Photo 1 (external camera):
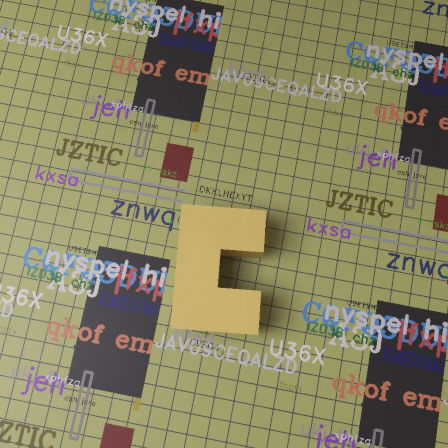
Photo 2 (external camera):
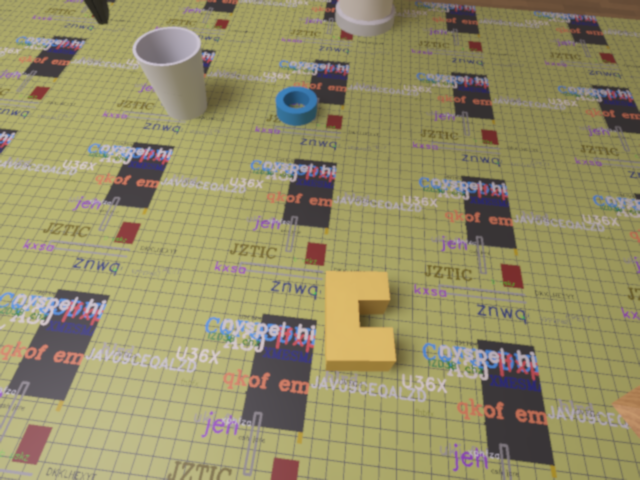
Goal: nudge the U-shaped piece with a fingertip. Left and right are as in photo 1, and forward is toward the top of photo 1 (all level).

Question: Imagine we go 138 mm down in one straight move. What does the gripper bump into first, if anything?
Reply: Nothing
